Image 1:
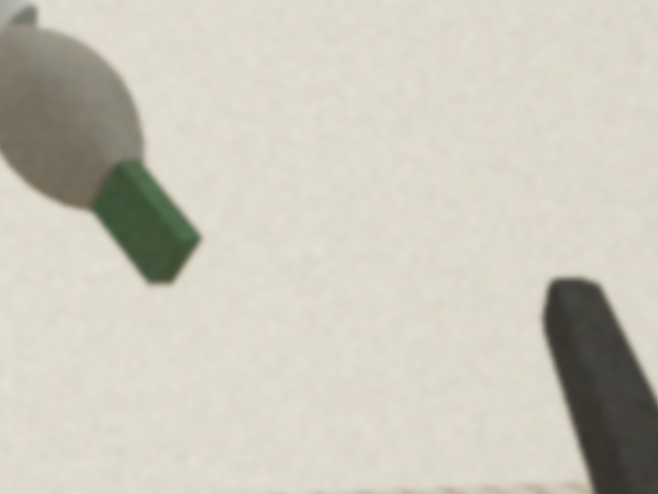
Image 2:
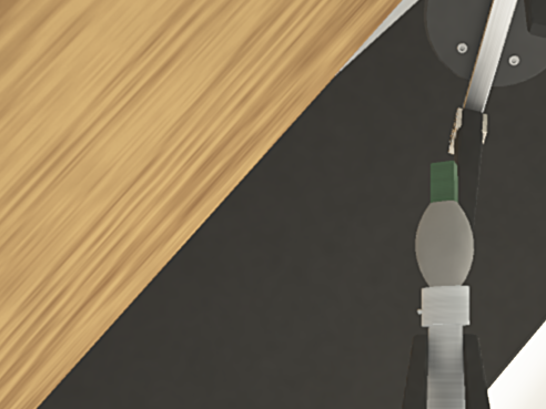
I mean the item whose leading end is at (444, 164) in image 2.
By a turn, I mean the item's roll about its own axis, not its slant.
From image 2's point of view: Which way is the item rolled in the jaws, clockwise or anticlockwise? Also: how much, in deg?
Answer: 16° anticlockwise
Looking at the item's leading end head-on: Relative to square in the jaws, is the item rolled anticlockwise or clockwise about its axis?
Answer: clockwise
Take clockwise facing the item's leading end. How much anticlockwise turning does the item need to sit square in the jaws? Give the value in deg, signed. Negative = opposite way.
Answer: 16
